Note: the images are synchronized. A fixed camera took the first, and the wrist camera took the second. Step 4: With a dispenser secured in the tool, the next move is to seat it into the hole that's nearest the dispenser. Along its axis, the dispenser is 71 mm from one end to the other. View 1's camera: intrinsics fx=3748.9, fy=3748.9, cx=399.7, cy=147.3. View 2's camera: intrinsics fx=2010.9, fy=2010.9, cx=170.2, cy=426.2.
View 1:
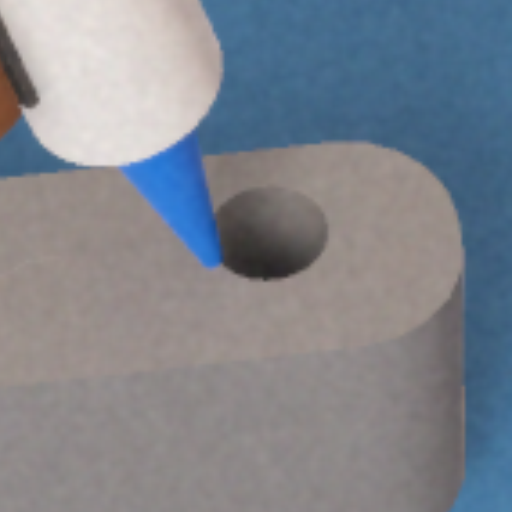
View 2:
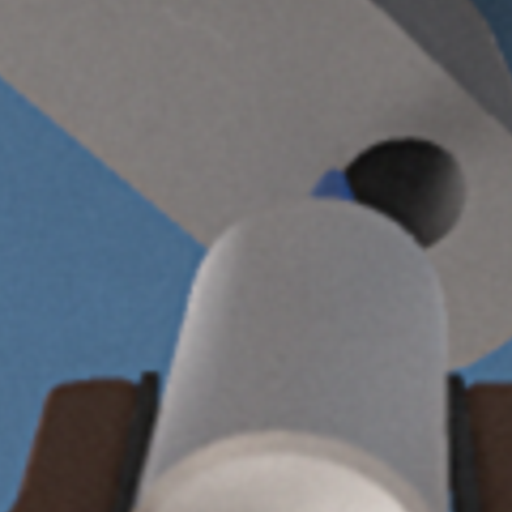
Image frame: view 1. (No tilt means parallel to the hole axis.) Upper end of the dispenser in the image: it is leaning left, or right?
left
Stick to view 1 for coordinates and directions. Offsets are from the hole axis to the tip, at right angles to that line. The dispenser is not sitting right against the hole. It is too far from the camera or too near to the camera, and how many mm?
Too near to the camera, by 3.1 mm.
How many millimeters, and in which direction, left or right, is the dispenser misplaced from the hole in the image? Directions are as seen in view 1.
6.0 mm, left
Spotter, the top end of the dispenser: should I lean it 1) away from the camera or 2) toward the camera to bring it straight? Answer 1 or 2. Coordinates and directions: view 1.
1
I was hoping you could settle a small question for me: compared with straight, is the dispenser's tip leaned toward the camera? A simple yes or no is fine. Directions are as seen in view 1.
No
